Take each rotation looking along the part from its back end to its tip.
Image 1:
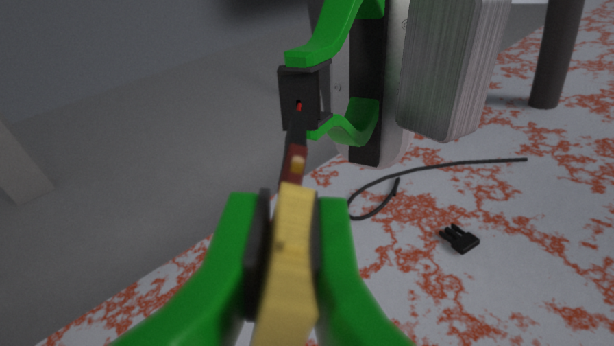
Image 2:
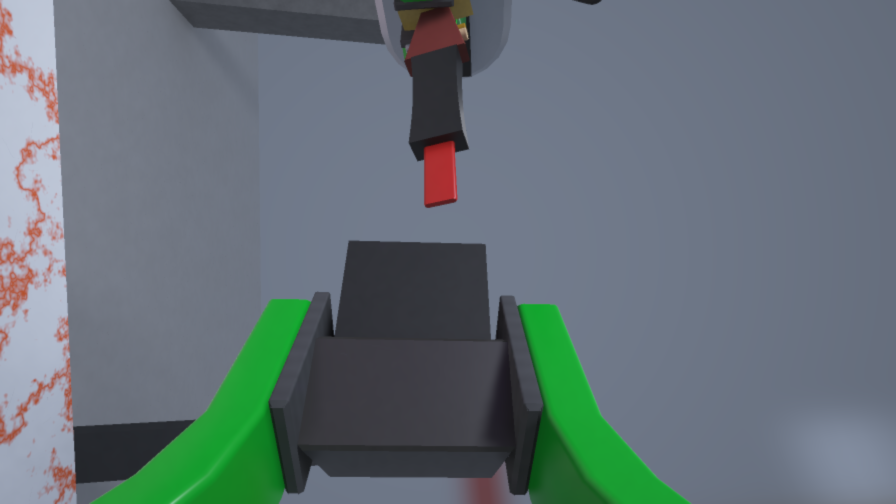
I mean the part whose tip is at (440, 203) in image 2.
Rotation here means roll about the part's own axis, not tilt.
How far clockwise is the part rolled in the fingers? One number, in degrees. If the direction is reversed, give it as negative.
+12
